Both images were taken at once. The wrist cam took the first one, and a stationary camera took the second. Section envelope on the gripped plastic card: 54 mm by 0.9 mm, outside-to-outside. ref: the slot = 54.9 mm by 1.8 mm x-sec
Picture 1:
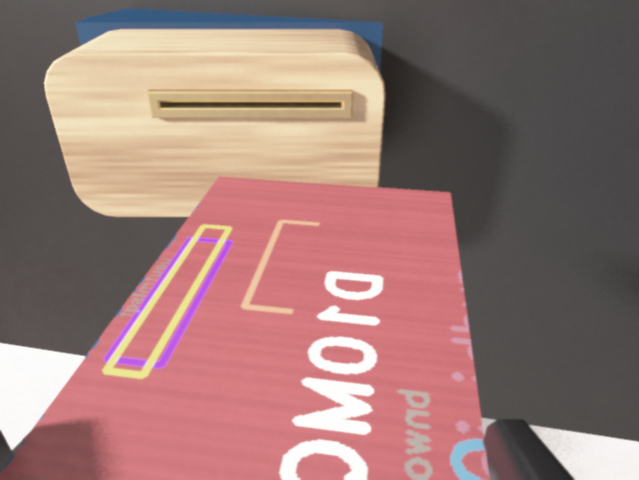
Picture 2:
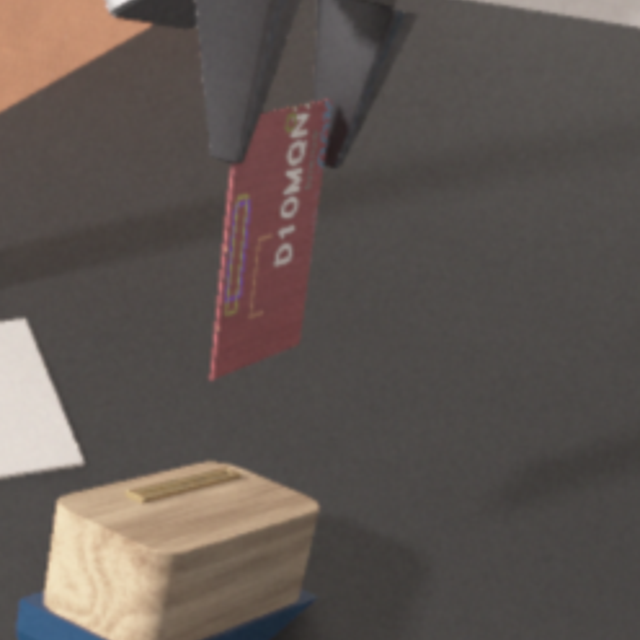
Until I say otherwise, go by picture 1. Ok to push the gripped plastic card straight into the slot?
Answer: Not yet. Swing the gripped plastic card's back end 9° right, pivoting on its tip. Shift the gripped plastic card 23.9 mm left and 0.8 mm closer to the camera. Then push it straight in.
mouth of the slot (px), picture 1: (250, 105)
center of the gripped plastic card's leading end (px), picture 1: (331, 185)
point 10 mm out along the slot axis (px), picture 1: (246, 116)
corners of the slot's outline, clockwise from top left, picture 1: (160, 102), (340, 102), (340, 108), (161, 108)
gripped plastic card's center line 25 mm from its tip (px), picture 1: (313, 244)
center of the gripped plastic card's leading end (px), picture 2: (256, 361)
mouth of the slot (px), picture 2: (186, 481)
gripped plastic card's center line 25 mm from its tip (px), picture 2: (264, 293)
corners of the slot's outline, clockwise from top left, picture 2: (138, 491), (226, 470), (230, 471), (142, 493)
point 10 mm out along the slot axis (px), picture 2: (191, 455)
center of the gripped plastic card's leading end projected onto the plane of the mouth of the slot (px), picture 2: (233, 476)
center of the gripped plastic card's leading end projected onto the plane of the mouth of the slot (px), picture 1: (328, 121)

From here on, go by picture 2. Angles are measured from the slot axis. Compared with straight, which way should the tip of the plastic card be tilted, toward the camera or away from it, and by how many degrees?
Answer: Toward the camera, 8°

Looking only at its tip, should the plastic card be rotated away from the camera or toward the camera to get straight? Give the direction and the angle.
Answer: Toward the camera, 8°

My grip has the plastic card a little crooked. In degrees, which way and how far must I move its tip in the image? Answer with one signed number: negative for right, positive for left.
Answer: 5°

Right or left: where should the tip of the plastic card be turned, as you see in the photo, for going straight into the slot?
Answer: left
